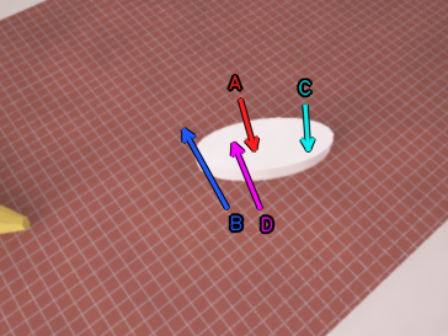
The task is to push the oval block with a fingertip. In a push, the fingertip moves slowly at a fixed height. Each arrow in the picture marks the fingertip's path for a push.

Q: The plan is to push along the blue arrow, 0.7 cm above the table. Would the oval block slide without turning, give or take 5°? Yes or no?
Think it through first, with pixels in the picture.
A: The push goes from (227, 207) to (184, 130).
In the picture, it goes mostly up.
The center of mass is at (264, 148).
The push's line passes left of the center of mass.
Pushing up, left of the center of mass, turns it clockwise.
Answer: No
